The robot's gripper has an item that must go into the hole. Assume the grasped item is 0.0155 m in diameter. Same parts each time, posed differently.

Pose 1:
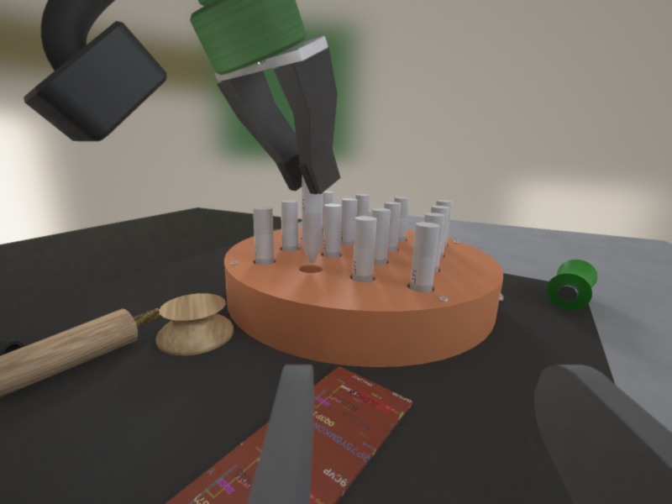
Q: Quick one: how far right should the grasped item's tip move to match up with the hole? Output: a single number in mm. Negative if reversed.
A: -0.7
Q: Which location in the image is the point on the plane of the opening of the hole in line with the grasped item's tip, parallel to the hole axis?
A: (311, 269)
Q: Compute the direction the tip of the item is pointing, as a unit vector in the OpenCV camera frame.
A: [-0.03, 0.96, 0.28]

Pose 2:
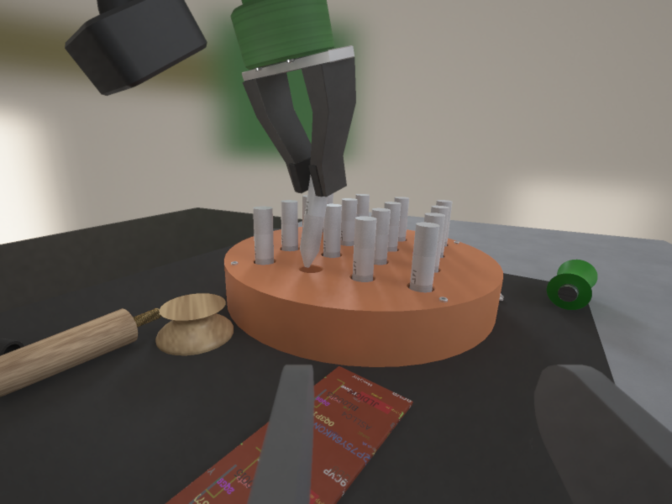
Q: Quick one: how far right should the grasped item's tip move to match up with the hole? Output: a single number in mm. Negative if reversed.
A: 3.3
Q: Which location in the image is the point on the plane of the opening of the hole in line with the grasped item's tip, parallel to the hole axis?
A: (306, 269)
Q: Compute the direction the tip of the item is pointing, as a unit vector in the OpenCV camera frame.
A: [-0.16, 0.97, 0.16]

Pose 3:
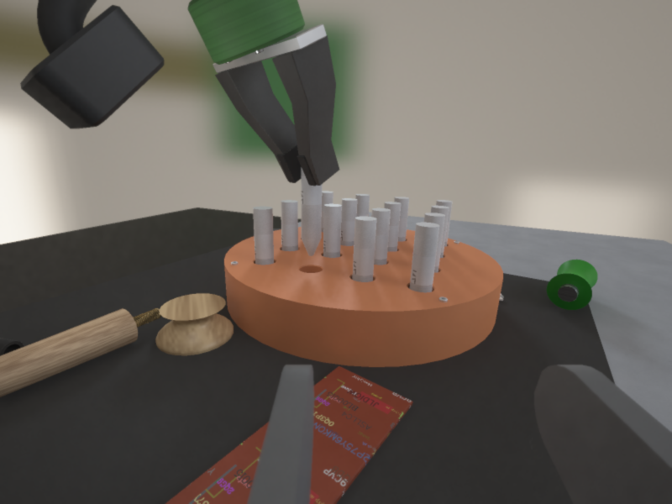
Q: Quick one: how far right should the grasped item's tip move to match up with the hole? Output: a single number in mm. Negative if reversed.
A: 0.0
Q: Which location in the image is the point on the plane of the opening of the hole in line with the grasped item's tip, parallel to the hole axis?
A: (310, 268)
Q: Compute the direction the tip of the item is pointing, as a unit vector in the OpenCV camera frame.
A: [-0.03, 0.96, 0.29]

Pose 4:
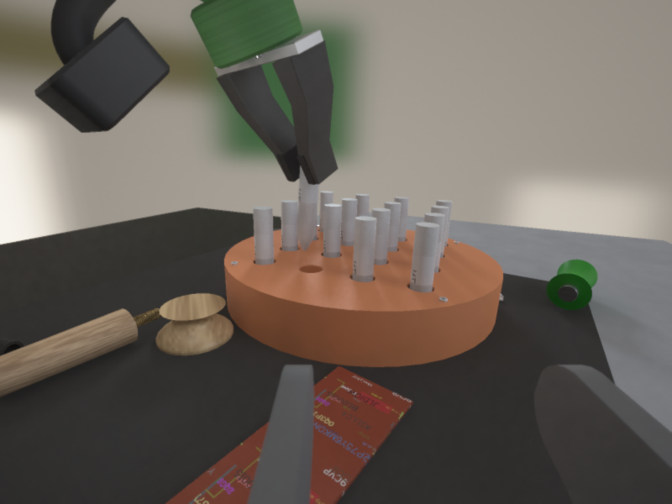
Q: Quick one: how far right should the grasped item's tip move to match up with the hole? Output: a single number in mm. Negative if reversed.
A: 5.1
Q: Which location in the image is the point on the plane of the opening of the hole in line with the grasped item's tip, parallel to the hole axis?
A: (304, 263)
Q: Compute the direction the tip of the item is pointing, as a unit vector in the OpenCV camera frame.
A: [-0.10, 0.93, 0.35]

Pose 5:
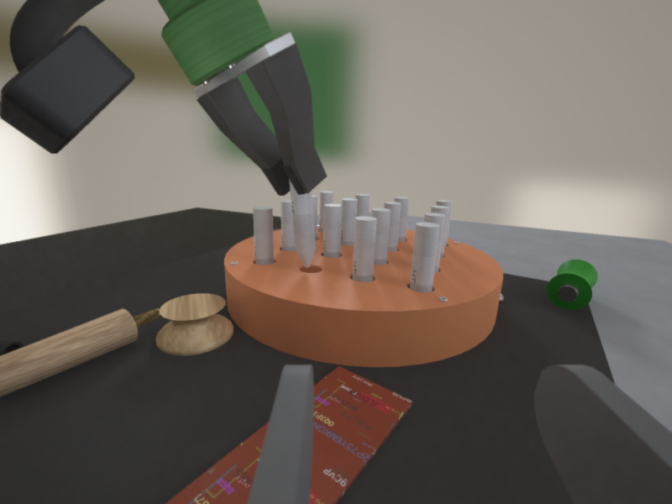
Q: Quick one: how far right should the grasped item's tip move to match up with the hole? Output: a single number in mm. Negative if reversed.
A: 3.0
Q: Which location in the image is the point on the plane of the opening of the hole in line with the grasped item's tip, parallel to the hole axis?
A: (307, 271)
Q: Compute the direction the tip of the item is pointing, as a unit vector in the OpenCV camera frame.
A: [0.07, 0.98, 0.19]

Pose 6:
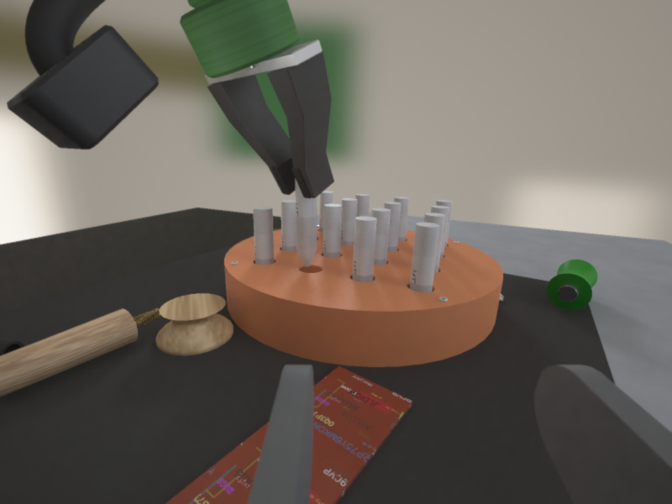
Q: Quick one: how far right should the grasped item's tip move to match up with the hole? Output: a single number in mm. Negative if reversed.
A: 3.2
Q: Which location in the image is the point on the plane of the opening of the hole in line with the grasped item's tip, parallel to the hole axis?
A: (306, 269)
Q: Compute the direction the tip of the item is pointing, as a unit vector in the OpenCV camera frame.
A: [-0.02, 0.95, 0.32]

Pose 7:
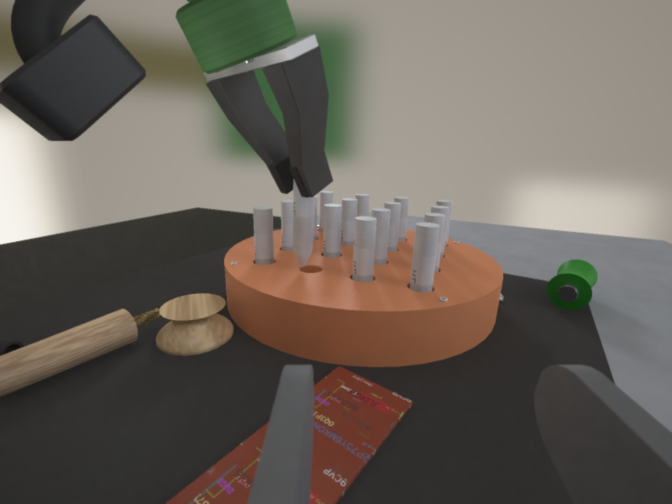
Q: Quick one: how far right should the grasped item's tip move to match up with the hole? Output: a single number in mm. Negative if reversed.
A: 6.8
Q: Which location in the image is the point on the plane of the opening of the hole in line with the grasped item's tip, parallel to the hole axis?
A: (302, 270)
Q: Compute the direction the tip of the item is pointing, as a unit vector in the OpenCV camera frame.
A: [-0.05, 0.94, 0.33]

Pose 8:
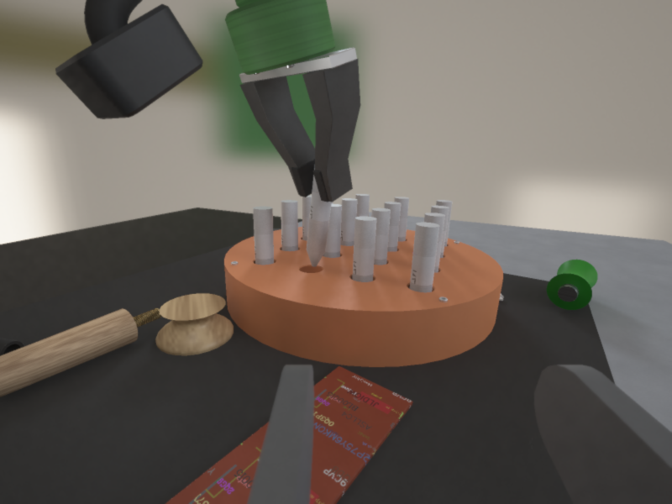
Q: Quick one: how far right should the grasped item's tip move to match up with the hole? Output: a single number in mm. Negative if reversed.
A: -2.6
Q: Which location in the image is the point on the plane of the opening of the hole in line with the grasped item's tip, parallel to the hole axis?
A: (314, 266)
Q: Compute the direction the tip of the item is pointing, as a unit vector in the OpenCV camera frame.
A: [-0.13, 0.91, 0.39]
